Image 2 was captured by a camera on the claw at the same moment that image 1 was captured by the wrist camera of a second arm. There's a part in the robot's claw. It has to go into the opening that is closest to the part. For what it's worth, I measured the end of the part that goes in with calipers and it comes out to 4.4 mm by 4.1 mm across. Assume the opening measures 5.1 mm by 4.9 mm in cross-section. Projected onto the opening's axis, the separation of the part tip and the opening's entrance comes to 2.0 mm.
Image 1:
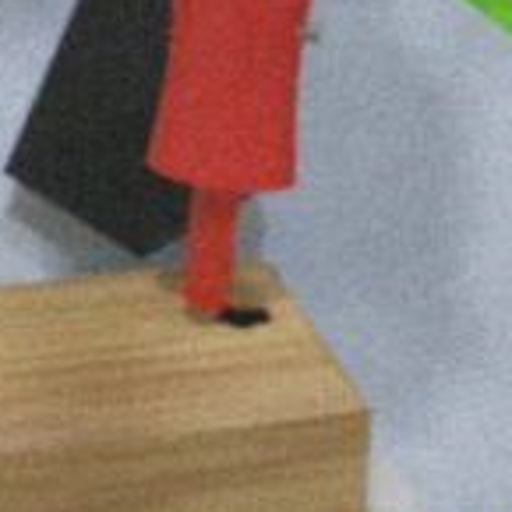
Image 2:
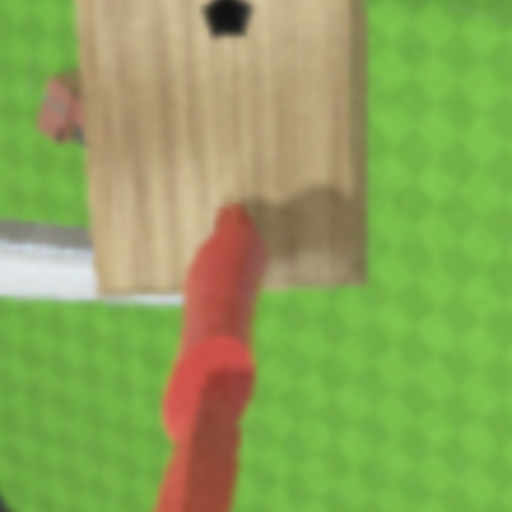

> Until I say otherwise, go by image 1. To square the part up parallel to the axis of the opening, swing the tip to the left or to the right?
Right

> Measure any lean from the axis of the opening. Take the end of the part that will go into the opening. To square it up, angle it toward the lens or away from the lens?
Toward the lens

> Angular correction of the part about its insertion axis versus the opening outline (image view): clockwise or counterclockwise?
counterclockwise

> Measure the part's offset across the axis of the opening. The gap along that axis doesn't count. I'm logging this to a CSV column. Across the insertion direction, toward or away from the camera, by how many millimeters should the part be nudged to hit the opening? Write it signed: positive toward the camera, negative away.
-1.0

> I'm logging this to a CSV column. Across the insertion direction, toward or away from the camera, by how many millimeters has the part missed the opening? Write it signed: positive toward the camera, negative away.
1.0
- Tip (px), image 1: (206, 301)
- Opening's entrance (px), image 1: (244, 316)
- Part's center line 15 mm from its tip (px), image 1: (224, 145)
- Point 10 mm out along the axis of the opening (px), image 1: (243, 212)
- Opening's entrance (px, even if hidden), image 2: (235, 242)
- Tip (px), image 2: (233, 219)
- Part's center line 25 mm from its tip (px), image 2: (216, 339)
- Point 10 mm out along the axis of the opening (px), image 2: (239, 278)
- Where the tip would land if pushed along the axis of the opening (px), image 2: (232, 212)
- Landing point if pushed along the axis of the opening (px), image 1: (206, 321)
